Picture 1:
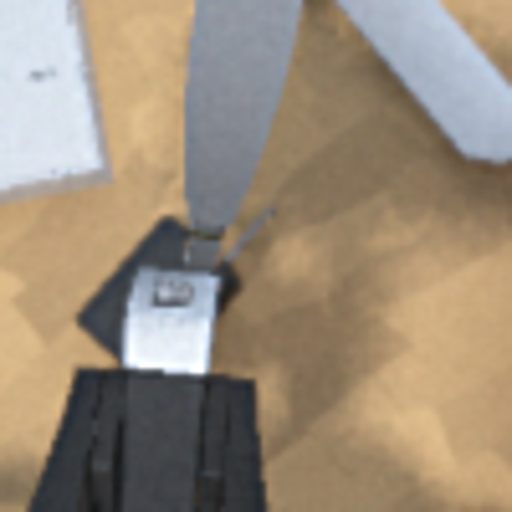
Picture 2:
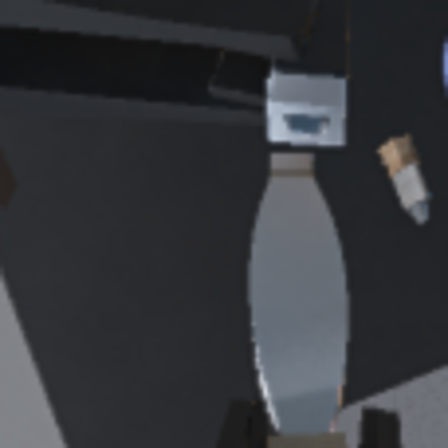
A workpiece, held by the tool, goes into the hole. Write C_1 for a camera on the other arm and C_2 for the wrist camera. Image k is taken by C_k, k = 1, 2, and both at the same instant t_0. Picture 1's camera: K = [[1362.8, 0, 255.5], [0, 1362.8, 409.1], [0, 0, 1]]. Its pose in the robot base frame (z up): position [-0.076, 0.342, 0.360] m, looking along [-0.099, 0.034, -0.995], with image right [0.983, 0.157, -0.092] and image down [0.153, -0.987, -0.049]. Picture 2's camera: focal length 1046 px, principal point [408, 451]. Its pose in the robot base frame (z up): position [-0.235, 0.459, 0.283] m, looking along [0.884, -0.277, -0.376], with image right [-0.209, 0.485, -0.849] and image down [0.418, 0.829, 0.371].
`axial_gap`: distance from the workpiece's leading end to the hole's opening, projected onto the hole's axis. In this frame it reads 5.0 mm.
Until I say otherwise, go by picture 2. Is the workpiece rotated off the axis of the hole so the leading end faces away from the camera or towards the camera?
towards
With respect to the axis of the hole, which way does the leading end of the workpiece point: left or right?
left
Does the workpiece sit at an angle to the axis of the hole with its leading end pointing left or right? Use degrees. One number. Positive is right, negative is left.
-6.5
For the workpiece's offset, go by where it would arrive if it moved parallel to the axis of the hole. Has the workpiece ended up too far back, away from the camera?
Yes
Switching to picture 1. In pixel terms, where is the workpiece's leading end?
[201, 262]
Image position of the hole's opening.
[173, 294]
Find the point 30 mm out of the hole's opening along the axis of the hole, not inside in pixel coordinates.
[191, 18]
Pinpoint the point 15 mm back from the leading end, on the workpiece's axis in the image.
[226, 124]
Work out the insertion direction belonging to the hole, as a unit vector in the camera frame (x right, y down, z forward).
[-0.09, 0.88, 0.47]
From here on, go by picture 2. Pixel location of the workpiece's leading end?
[290, 159]
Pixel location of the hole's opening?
[306, 124]
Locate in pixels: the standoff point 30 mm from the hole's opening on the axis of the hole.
[295, 275]
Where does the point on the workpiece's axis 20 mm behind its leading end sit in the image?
[296, 265]
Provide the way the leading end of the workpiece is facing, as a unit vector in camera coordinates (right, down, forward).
[-0.09, -0.94, 0.33]
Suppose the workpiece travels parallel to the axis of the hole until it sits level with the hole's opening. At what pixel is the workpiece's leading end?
[292, 136]
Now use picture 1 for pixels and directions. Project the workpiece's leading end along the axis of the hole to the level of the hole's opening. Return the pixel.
[198, 305]
